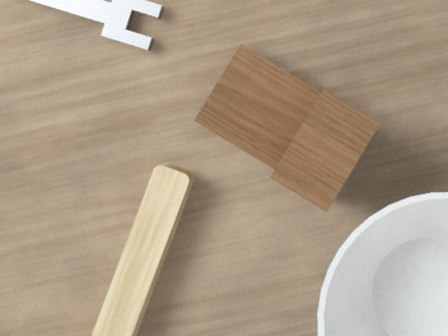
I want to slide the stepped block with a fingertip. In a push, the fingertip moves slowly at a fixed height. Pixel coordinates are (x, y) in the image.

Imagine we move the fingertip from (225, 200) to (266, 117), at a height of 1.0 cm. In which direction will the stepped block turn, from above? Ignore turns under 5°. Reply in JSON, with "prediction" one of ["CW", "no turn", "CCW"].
{"prediction": "CW"}
